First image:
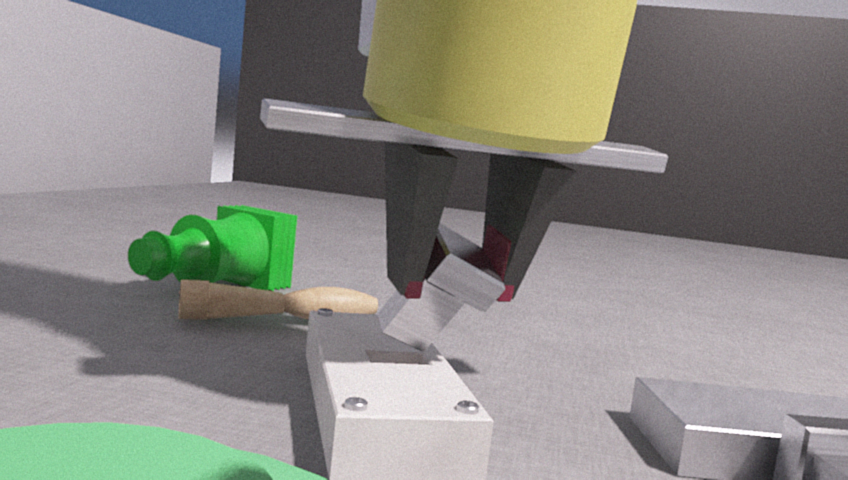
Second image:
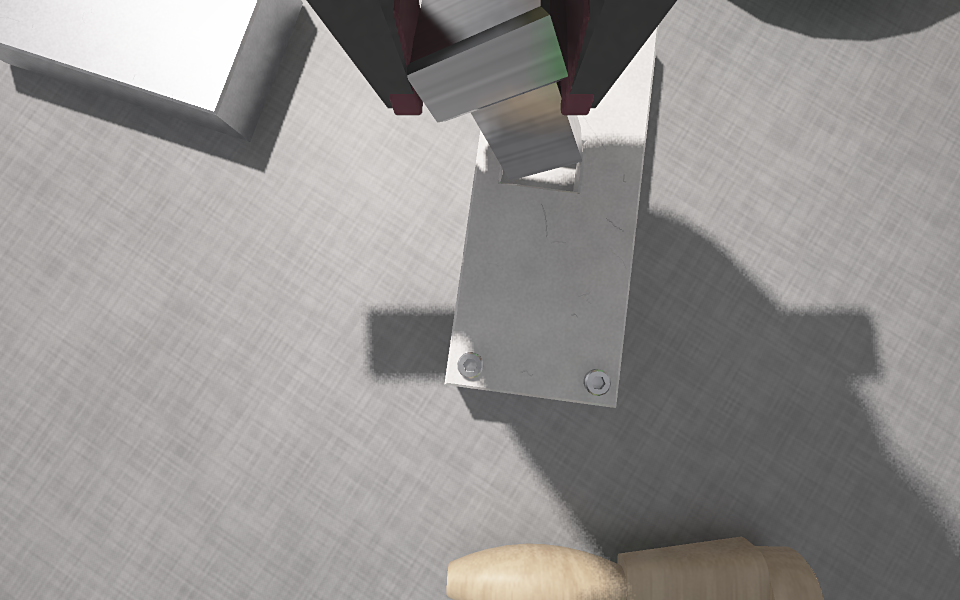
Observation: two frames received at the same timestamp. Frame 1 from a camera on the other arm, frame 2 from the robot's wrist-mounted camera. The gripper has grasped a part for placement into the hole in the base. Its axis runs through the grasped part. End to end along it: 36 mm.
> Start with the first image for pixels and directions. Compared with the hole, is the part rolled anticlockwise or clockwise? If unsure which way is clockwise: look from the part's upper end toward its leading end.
anticlockwise
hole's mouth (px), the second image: (542, 161)
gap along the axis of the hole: 7.2 mm
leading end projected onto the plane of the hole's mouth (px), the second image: (541, 169)
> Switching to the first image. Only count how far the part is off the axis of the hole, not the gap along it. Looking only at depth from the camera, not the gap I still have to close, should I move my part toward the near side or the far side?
Toward the near side.
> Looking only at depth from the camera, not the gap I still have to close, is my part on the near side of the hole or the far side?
It's on the far side.
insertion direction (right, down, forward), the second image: [0.00, 0.07, 1.00]
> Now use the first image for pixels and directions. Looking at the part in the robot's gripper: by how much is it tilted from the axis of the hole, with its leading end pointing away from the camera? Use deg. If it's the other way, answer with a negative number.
12
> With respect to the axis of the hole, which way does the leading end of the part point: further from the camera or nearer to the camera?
further
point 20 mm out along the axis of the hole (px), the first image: (405, 296)
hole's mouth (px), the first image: (398, 357)
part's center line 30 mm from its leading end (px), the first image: (456, 264)
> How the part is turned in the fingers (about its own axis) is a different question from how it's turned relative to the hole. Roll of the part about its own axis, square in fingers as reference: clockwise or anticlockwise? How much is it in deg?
clockwise, 4 degrees
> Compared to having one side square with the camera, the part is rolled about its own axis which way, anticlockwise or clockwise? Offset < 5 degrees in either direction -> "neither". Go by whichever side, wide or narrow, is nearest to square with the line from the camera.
anticlockwise
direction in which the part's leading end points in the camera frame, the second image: [0.41, 0.40, 0.82]
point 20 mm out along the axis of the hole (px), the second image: (555, 118)
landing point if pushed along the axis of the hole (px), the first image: (397, 355)
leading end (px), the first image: (399, 333)
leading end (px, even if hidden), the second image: (545, 156)
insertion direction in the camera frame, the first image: [-0.11, 0.99, 0.13]
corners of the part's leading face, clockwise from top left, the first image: (377, 316), (415, 334), (421, 351), (382, 333)
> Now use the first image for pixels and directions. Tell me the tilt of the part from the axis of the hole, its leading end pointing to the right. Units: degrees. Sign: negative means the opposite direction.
-30
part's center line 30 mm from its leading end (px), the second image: (490, 29)
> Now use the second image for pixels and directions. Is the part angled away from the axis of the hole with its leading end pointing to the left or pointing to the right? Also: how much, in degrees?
right, 30 degrees
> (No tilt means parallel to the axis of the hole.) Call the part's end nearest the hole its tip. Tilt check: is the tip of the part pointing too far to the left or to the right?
right
